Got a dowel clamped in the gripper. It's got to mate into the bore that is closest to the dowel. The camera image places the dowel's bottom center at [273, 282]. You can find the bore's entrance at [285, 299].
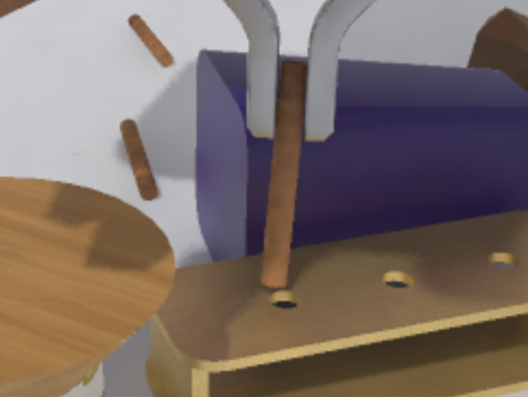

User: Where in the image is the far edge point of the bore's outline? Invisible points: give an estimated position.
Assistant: [285, 291]
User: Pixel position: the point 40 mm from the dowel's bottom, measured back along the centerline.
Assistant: [294, 66]
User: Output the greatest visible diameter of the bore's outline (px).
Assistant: 32 px
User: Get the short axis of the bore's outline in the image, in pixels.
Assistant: 17 px
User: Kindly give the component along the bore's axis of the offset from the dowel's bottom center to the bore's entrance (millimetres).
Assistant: 3.0 mm
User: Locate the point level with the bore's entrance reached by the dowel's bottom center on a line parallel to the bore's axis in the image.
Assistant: [272, 296]
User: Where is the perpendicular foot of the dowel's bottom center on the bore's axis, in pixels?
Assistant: [286, 285]
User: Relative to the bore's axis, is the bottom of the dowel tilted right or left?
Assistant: left
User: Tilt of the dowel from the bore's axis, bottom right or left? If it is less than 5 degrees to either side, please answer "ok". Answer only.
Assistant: ok
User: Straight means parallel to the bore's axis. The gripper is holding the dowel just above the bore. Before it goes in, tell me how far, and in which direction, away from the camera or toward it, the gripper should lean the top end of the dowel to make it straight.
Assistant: 11.6 degrees, toward the camera
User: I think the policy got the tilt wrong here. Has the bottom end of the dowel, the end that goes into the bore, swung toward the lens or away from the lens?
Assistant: toward
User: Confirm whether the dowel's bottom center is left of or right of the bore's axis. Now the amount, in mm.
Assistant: left, 2.3 mm
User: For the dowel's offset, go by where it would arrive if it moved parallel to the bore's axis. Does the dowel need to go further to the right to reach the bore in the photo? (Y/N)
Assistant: Y
